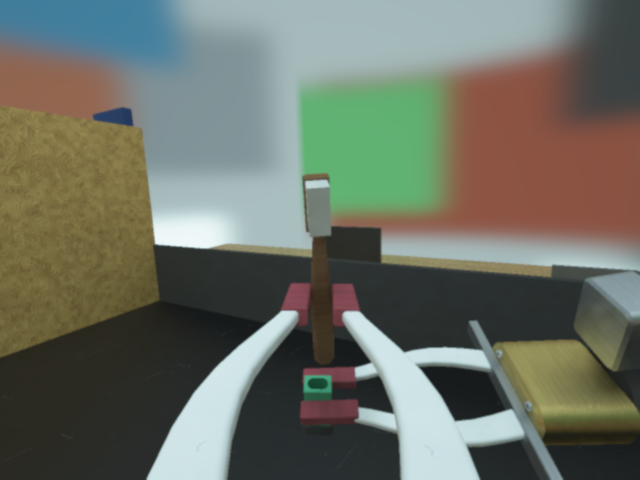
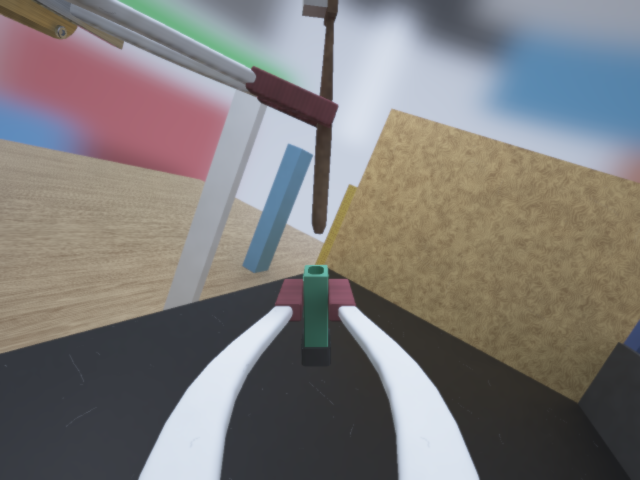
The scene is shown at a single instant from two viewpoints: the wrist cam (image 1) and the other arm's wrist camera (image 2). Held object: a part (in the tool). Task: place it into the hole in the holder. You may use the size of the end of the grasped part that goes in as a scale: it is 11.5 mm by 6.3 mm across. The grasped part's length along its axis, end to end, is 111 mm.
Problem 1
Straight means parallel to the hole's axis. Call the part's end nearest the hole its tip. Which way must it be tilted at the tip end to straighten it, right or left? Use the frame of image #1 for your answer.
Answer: left

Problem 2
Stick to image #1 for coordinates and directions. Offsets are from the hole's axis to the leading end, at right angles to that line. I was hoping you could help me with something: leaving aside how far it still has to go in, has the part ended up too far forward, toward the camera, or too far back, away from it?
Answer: back

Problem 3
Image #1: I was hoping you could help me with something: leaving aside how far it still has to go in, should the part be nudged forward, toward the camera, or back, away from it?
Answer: forward

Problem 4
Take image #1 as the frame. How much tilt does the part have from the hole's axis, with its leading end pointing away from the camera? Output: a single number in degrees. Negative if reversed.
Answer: -3

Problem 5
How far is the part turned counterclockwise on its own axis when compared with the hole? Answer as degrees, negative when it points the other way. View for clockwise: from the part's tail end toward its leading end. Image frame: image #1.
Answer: +7
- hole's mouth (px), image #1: (317, 383)
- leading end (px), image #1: (324, 361)
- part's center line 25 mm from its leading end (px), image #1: (323, 329)
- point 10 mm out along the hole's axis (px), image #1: (317, 373)
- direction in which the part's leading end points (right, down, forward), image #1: [0.04, 0.88, 0.48]
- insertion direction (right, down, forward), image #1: [0.00, 0.85, 0.53]
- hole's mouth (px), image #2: (315, 270)
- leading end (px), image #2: (318, 232)
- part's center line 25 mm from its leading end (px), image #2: (321, 176)
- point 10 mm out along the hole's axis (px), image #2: (315, 249)
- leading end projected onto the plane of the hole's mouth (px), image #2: (318, 272)
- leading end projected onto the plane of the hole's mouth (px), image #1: (324, 381)
